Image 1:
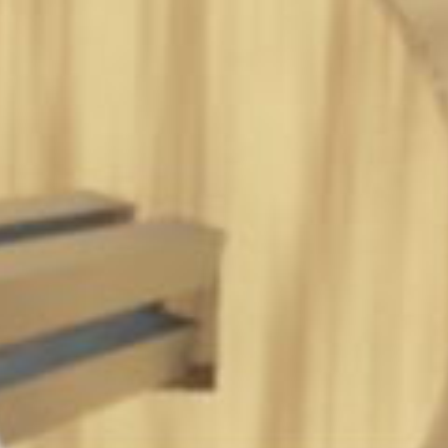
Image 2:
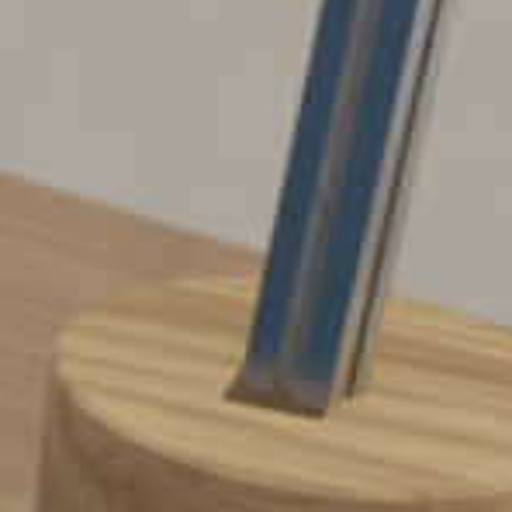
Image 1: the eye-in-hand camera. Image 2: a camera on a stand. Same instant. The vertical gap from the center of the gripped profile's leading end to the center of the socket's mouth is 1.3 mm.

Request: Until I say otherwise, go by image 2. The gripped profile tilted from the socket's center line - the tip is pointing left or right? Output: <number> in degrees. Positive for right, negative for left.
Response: -3.5
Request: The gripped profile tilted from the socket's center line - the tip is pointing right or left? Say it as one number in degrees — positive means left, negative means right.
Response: 3.5
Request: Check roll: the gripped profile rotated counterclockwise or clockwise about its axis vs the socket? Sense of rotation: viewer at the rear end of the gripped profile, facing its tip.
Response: clockwise
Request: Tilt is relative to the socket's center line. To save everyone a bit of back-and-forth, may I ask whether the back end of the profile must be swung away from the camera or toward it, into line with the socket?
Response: Toward
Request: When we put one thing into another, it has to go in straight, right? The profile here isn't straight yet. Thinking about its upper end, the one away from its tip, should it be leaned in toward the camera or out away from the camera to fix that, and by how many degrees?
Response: In toward the camera, 8.2 degrees.
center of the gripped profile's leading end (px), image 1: (136, 281)
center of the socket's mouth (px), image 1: (139, 311)
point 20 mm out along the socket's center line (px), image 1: (120, 336)
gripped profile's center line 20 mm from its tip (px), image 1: (85, 294)
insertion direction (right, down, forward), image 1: [0.22, -0.13, 0.97]
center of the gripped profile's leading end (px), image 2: (302, 388)
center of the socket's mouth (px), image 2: (281, 392)
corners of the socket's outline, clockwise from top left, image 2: (242, 364), (340, 384), (320, 421), (220, 400)
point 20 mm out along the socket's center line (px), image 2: (299, 273)
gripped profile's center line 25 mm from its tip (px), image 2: (337, 233)
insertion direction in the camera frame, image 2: [-0.08, 0.90, 0.42]
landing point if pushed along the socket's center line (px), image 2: (301, 395)
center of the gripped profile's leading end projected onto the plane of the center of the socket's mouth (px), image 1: (137, 280)
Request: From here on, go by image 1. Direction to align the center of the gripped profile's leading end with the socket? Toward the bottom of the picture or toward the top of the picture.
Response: down
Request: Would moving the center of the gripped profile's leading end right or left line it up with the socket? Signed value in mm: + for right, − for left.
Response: 0.3
